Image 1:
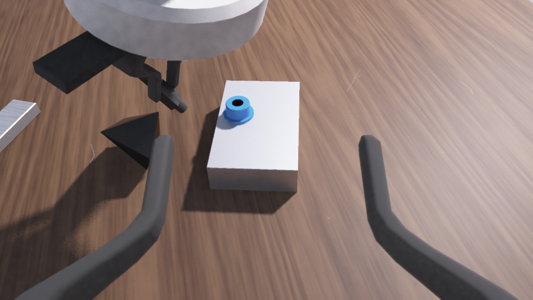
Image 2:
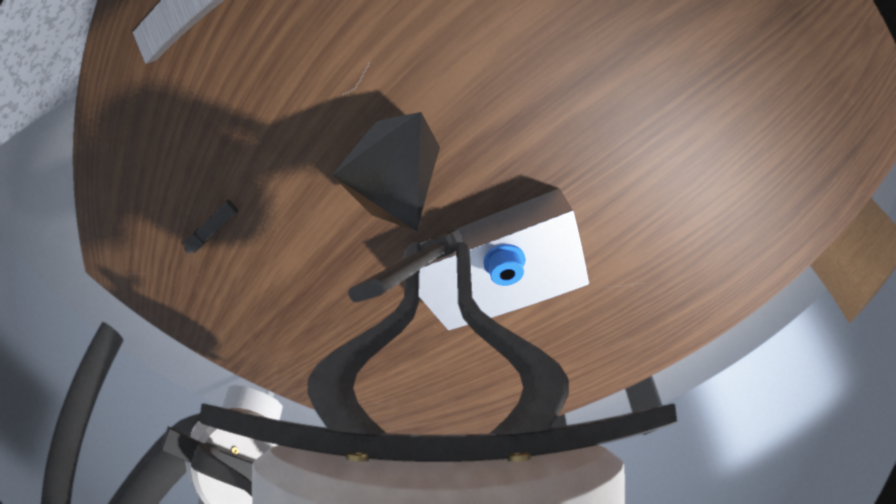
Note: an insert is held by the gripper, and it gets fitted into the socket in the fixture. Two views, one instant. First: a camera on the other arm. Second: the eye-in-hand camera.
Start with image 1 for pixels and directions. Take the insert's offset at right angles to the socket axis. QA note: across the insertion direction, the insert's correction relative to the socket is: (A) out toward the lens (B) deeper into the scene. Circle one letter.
B
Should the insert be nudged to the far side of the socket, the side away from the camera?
Yes
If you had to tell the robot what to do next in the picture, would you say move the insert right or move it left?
I'd say move it right.
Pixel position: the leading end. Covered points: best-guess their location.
(183, 109)
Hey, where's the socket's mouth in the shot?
(237, 102)
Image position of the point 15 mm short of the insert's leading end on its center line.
(164, 92)
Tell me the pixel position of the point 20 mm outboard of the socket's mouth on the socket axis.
(235, 74)
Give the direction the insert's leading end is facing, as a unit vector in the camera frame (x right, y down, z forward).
[0.58, 0.54, 0.61]
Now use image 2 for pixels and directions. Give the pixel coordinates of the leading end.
(454, 238)
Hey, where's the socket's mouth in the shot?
(507, 274)
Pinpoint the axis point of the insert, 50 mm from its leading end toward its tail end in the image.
(386, 278)
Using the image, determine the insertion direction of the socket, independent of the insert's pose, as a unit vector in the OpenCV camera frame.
[0.00, -0.66, 0.75]
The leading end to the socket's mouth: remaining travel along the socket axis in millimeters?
3 mm
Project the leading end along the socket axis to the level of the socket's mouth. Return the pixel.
(453, 233)
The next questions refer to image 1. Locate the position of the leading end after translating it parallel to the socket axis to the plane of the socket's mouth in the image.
(184, 113)
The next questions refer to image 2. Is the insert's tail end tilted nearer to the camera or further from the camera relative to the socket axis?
Nearer
